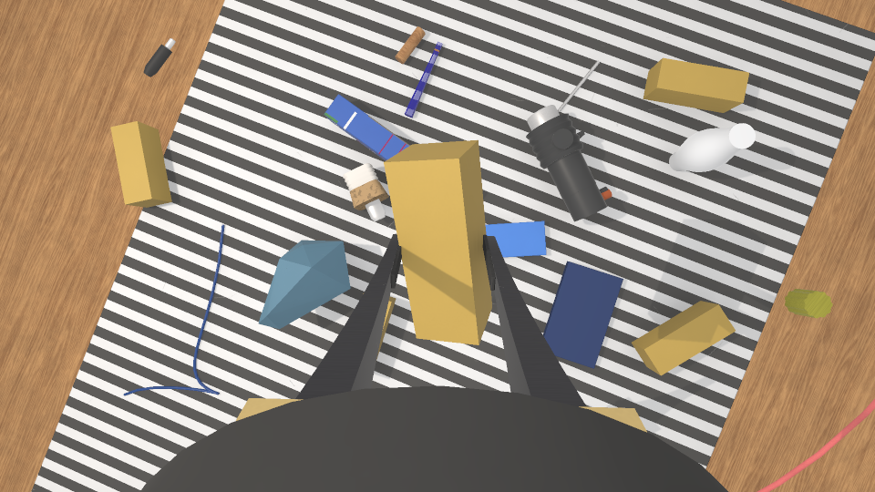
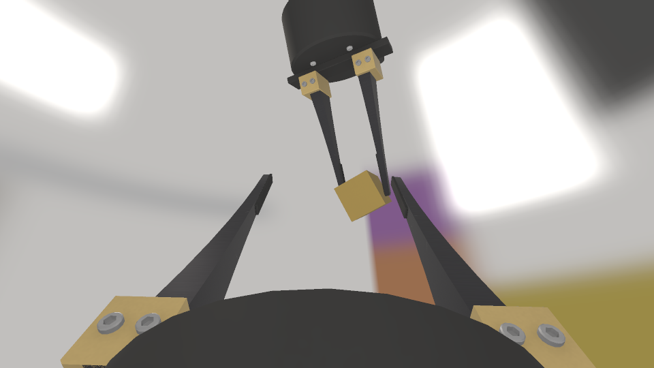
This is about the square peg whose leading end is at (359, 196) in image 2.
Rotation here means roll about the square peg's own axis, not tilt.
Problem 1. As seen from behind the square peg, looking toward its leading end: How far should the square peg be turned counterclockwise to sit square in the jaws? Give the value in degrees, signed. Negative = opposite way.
17
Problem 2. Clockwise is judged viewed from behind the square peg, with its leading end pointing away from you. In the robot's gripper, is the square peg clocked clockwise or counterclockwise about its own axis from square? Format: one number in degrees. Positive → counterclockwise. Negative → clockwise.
-17
